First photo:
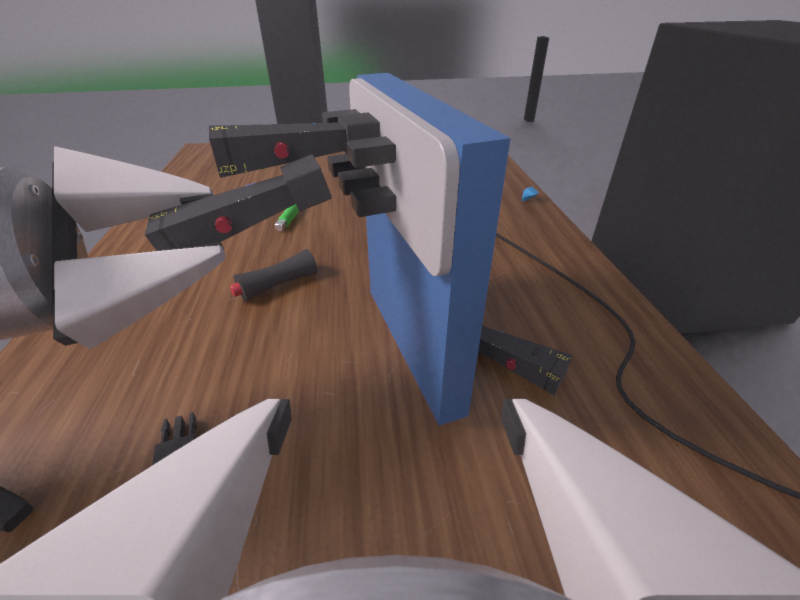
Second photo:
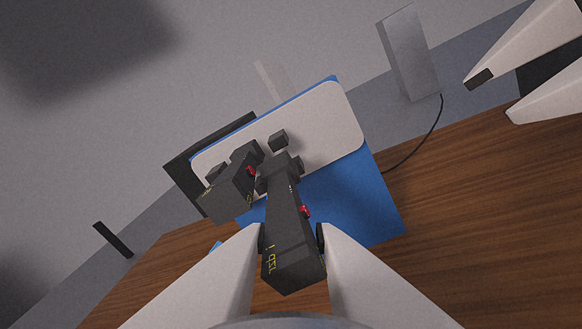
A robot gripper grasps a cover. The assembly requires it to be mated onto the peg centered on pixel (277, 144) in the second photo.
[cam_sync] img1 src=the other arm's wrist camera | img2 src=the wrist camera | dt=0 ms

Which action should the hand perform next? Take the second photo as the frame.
Tilt the cover's back end 8.8° left and 10.7° toward the camera, pivoting on its leading end. Move the cover 2.9 mm left and 10.9 mm toward the camera. Then guide it straight on.
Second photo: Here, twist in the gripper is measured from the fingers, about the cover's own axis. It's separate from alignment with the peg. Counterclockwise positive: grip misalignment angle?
+29.4°
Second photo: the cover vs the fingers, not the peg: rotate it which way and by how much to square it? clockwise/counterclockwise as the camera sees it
clockwise, 29.4°
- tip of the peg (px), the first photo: [349, 154]
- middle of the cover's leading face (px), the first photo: [322, 176]
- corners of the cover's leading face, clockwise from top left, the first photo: [311, 153], [320, 167], [332, 199], [323, 184]
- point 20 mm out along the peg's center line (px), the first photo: [308, 159]
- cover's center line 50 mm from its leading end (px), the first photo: [225, 214]
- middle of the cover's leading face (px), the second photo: [279, 165]
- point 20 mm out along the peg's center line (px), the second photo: [276, 153]
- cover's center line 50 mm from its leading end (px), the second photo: [287, 218]
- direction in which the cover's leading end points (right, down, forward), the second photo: [-0.13, -0.55, 0.83]
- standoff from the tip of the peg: 13.7 mm
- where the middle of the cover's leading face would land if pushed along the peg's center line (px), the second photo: [279, 158]
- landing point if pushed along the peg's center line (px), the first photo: [349, 172]
